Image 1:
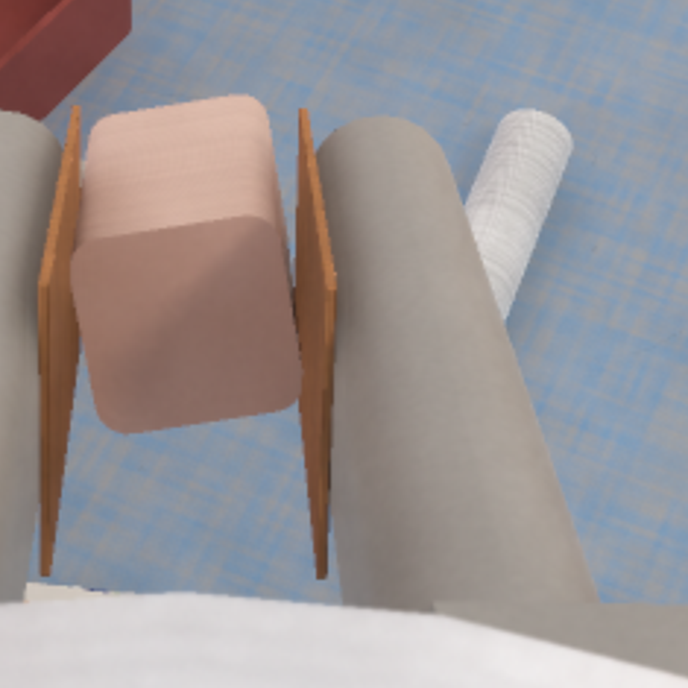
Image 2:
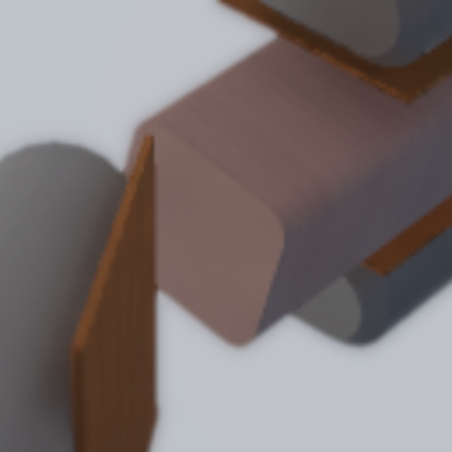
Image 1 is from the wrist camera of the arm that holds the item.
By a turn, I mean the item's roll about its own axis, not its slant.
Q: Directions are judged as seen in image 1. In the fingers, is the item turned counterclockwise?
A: Yes
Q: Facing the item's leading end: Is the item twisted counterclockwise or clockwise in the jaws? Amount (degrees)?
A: Clockwise, 10°
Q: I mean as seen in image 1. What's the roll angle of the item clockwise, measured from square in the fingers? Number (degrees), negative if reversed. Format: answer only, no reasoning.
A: -10
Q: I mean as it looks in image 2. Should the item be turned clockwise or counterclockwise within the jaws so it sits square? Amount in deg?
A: Counterclockwise, 10°
